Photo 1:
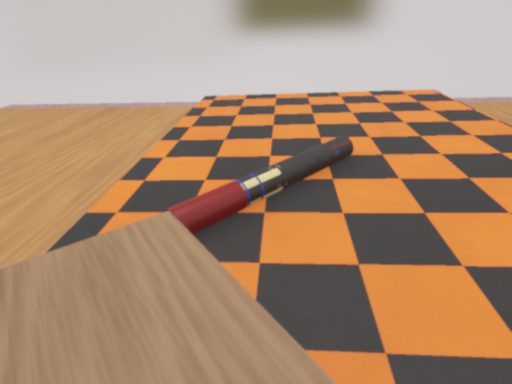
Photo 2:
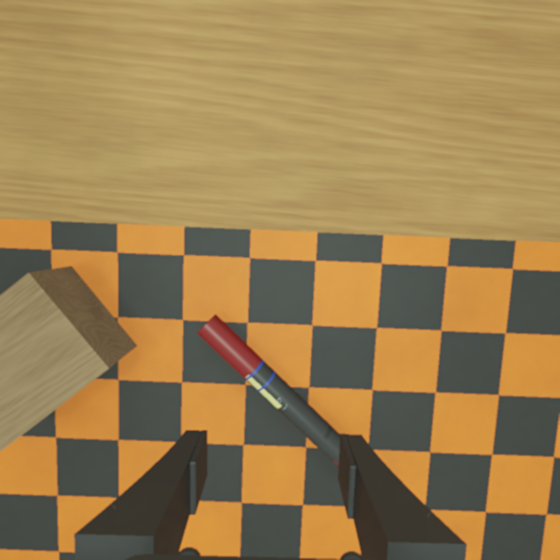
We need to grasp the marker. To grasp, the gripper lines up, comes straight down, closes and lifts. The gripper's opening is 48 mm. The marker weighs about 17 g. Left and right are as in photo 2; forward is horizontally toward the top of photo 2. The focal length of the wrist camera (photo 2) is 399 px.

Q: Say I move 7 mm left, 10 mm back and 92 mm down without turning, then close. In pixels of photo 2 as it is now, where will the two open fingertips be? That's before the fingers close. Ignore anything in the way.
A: (223, 383) and (304, 386)

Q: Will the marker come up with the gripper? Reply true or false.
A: false
